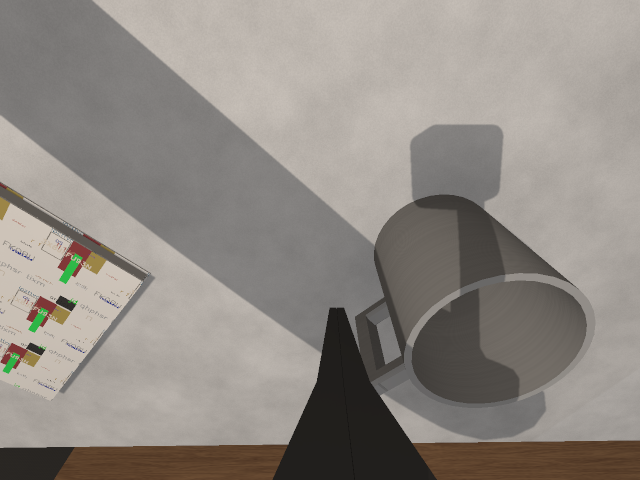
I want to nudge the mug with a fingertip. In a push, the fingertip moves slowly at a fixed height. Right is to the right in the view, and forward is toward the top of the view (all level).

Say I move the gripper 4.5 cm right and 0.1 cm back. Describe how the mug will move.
It slides along with almost no turn.

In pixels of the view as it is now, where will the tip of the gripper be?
[417, 314]

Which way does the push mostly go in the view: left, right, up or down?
right

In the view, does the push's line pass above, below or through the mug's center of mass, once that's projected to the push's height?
Through it

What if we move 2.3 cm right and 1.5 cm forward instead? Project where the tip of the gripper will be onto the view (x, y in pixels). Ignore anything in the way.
[380, 292]

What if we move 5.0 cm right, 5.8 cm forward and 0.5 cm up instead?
[449, 222]

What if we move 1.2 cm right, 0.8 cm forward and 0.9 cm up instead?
[361, 313]

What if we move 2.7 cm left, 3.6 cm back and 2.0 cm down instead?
[293, 336]

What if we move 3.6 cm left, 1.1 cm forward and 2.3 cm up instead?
[261, 329]

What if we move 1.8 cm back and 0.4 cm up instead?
[335, 343]
